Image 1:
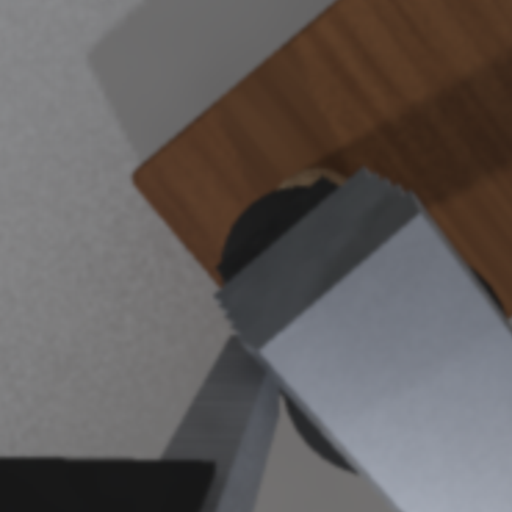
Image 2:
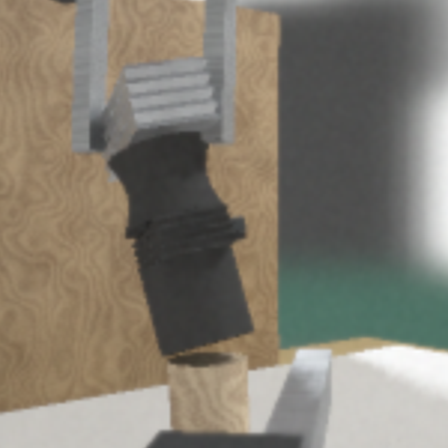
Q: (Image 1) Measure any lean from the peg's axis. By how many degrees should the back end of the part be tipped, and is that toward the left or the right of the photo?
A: 16°, toward the left.

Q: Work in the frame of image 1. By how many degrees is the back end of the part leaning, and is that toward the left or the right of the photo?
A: 16°, toward the right.

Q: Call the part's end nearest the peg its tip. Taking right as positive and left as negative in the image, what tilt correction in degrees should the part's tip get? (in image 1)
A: 16°

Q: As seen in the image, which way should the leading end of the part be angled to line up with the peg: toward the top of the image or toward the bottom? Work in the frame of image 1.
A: bottom

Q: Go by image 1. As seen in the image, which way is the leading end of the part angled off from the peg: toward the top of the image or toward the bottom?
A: top

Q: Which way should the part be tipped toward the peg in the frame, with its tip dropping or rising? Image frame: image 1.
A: dropping
